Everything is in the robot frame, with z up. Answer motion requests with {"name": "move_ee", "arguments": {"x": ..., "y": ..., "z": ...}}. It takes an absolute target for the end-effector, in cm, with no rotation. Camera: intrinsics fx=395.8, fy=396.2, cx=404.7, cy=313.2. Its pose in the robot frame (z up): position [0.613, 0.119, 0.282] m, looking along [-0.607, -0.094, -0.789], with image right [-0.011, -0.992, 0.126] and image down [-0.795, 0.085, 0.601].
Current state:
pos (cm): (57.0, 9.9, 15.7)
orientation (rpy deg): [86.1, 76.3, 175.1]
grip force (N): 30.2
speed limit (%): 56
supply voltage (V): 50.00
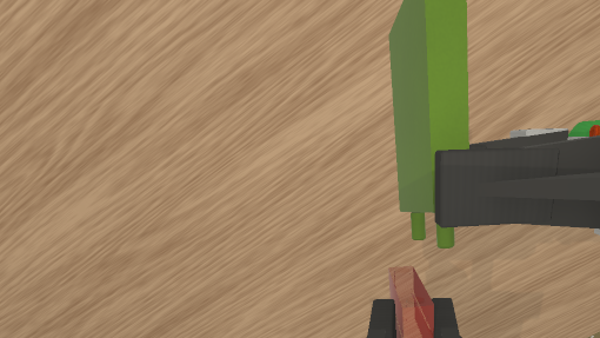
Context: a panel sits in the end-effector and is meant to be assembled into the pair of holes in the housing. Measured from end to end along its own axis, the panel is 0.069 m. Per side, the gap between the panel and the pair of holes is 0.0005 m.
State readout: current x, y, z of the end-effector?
(57.0, 9.9, 15.7)
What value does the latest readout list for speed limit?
56%
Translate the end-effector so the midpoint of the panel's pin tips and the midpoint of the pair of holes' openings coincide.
{"name": "move_ee", "arguments": {"x": 55.6, "y": 10.7, "z": 15.9}}
